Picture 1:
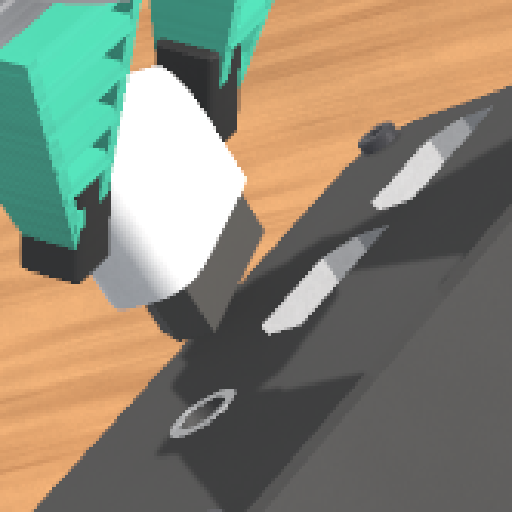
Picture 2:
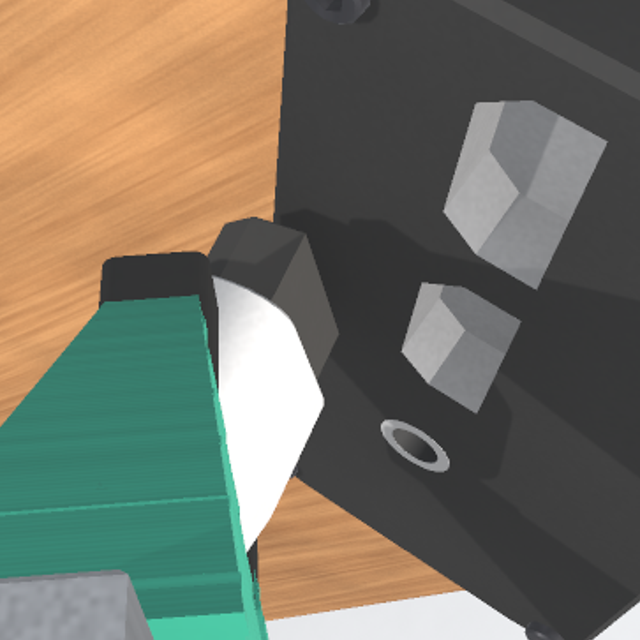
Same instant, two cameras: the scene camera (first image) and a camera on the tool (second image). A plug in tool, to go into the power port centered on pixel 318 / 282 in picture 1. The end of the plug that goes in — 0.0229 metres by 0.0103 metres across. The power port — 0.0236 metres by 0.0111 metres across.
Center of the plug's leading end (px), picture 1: (211, 290)
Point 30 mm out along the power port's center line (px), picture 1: (196, 107)
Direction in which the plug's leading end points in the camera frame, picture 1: [0.51, 0.77, 0.39]
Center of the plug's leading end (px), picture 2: (282, 271)
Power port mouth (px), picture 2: (453, 345)
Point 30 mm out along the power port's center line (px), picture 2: (301, 567)
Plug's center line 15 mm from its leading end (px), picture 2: (223, 387)
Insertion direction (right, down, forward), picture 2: [0.55, -0.71, 0.44]
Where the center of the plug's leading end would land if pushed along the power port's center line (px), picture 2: (301, 248)
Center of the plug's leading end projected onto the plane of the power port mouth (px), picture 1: (225, 311)

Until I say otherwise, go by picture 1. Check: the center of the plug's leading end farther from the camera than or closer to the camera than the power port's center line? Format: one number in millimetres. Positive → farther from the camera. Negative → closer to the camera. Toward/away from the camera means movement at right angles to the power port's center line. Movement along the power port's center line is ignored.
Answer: 15.7

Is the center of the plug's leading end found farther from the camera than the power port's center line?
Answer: Yes

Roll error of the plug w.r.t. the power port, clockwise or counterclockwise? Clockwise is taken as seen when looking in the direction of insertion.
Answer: Counterclockwise

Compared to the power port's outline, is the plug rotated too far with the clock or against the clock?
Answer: against

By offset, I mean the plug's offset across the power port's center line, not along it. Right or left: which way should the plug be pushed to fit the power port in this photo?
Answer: It should be pushed to the right.

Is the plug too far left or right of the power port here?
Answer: left

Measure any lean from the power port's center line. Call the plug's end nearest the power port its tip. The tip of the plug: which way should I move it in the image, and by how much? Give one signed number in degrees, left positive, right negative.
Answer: -2°

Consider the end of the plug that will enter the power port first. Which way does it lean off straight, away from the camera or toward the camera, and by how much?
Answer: Away from the camera, 11°
